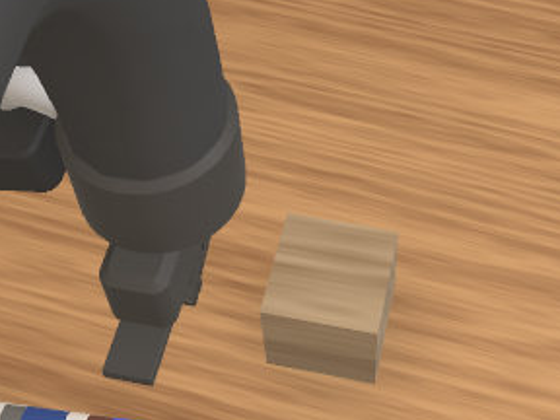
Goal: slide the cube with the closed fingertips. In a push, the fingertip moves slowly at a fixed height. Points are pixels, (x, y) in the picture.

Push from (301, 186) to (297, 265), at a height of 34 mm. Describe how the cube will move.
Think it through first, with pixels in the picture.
In the picture, it goes mostly down.
The center of mass is at (331, 298). Projected to the push's height, it's at (331, 287).
The push's line passes left of the center of mass.
Pushing down, left of the center of mass, turns it counterclockwise.
Answer: It slides, and turns counterclockwise by about 25° (seen from above).
